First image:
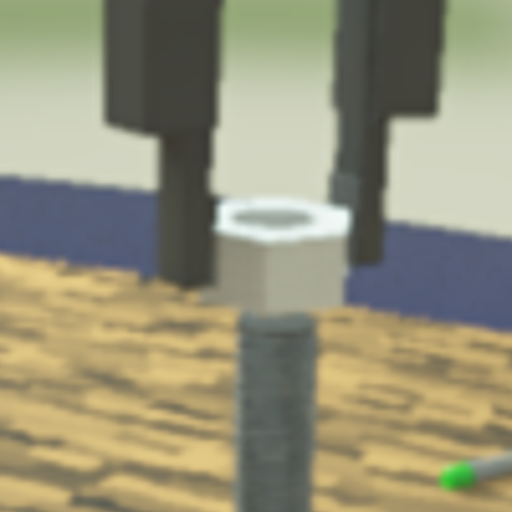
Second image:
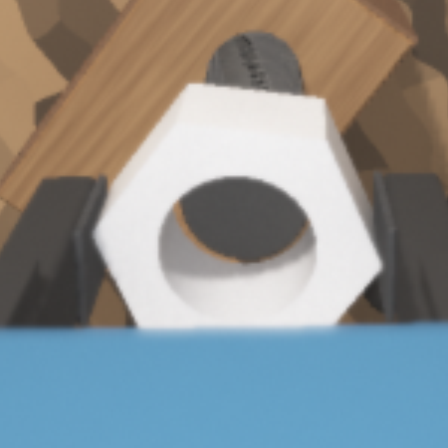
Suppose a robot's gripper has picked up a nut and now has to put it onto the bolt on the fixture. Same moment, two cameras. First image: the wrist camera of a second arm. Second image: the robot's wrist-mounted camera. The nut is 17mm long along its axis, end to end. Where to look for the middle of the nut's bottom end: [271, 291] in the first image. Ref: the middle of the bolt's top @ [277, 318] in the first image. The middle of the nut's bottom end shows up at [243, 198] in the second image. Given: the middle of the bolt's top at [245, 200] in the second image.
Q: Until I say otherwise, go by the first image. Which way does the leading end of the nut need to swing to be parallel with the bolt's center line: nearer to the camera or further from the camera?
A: nearer
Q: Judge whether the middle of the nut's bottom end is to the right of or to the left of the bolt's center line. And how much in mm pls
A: left, 1.5 mm
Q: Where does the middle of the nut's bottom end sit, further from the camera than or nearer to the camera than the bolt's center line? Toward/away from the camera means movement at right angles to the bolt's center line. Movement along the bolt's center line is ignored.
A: further
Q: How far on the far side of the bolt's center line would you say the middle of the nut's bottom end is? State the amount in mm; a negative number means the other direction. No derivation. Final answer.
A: 2.1
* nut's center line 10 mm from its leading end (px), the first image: [273, 248]
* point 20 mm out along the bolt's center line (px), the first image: [280, 232]
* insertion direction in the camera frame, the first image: [-0.06, 0.91, 0.41]
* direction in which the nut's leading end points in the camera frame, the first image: [-0.07, 0.89, 0.45]
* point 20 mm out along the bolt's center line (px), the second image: [241, 255]
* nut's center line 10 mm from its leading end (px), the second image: [240, 227]
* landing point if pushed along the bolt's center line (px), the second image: [244, 183]
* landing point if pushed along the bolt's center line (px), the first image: [271, 316]
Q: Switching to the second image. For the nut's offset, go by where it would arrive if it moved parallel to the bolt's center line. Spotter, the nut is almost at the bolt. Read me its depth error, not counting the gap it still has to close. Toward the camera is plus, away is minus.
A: +2.6 mm
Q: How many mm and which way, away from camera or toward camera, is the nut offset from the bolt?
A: 2.6 mm toward the camera.
